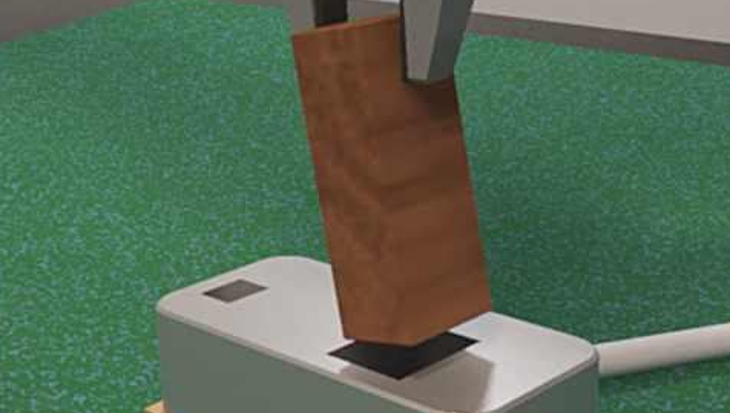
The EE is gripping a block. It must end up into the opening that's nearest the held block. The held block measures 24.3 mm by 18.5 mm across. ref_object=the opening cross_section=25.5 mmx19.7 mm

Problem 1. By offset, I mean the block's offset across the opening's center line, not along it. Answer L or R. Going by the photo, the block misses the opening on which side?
R

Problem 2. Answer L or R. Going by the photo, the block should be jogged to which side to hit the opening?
L

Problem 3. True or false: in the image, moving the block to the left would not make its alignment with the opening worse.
True

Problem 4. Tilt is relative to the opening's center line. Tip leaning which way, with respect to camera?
Toward the camera.

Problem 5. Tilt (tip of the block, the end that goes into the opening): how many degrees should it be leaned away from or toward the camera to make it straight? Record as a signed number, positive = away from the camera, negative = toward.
7°

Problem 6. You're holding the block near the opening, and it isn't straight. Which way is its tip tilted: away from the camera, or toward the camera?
toward

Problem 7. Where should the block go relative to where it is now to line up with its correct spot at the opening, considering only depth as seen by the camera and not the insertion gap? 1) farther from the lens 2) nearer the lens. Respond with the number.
1

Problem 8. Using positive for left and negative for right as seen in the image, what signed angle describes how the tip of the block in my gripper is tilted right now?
-8°

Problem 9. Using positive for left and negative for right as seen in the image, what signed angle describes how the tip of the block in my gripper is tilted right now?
-8°

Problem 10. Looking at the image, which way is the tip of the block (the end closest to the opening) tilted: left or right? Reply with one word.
right
